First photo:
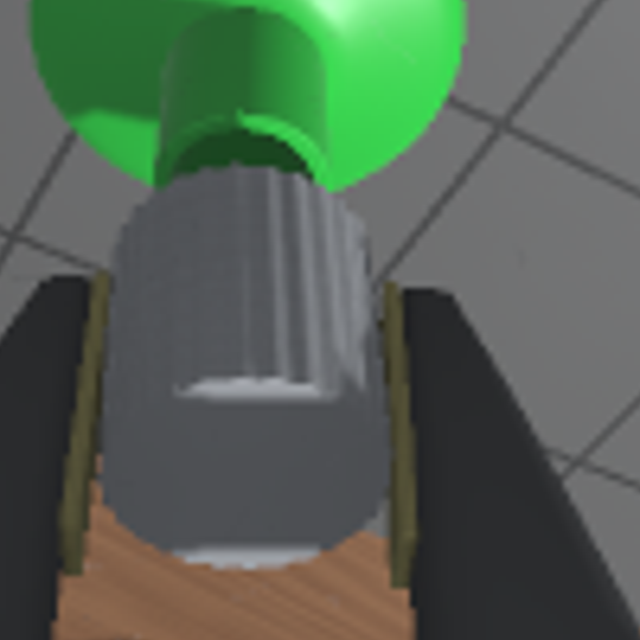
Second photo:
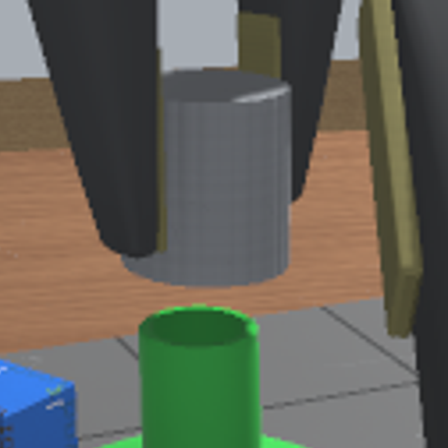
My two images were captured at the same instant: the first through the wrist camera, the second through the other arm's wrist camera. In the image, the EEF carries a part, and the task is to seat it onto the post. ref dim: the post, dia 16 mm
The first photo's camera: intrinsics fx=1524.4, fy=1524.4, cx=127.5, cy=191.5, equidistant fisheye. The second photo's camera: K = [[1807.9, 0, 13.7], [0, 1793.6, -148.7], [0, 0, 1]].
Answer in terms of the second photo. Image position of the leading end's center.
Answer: (204, 261)
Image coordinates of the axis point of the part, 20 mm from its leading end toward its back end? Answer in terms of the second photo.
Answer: (204, 114)
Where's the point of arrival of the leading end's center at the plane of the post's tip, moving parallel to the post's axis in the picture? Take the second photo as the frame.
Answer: (206, 327)
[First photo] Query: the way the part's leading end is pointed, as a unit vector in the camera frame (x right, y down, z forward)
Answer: [0.04, -0.63, 0.78]
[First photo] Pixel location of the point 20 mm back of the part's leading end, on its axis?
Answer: (245, 440)
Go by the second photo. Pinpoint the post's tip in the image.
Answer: (197, 325)
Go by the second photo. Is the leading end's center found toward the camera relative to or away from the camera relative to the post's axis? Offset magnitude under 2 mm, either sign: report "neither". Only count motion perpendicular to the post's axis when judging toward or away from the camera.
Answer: neither
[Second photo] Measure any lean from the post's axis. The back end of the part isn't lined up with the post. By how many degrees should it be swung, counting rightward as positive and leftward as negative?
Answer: -2°
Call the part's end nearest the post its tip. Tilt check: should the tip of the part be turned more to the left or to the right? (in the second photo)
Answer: right
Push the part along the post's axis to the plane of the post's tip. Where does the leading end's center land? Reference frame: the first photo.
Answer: (243, 199)
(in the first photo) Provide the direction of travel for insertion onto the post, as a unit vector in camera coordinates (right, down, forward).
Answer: [0.08, -0.62, 0.78]
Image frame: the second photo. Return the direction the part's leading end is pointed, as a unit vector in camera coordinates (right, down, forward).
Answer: [0.01, 1.00, 0.07]
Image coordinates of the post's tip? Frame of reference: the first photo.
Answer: (241, 187)
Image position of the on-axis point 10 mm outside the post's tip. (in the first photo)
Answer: (238, 261)
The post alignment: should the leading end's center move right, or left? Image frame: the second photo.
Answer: left
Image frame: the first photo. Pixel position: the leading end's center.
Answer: (241, 266)
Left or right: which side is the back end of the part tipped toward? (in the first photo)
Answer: Right
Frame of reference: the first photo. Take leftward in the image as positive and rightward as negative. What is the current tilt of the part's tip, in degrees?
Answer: 2°
